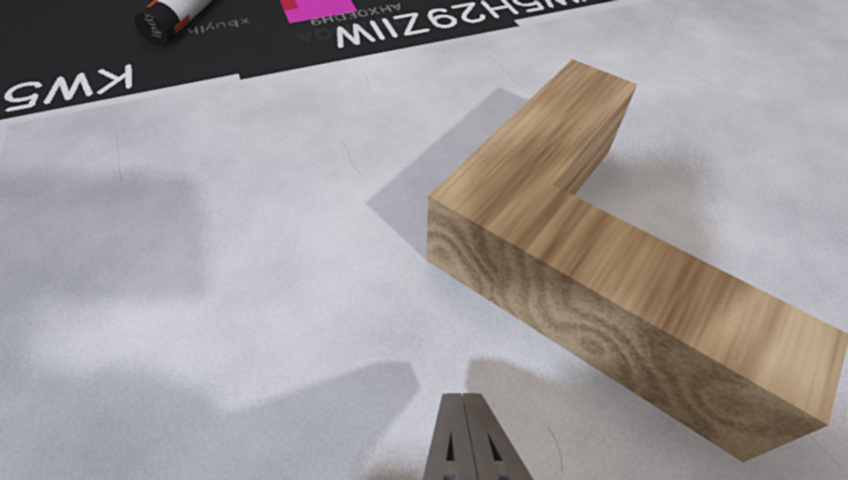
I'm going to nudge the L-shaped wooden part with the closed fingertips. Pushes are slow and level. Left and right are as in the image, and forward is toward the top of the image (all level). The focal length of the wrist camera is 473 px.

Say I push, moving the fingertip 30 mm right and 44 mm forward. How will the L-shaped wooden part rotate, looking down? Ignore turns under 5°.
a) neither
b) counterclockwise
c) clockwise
a

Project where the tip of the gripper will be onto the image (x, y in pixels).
(561, 250)

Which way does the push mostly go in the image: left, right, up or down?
up
